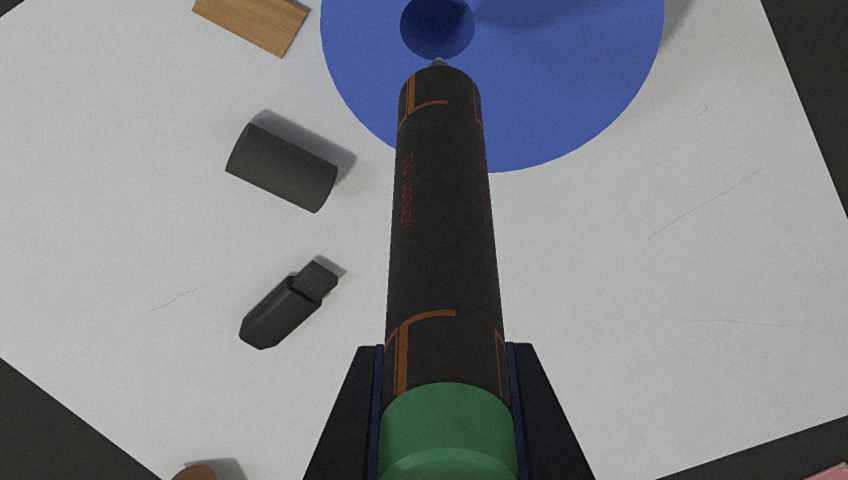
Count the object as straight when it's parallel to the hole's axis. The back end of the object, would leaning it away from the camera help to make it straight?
Yes
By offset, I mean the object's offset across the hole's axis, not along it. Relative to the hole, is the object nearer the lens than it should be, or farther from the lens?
Farther
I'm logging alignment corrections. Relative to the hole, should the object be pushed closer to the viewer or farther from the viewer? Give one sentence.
It should be pushed closer to the viewer.
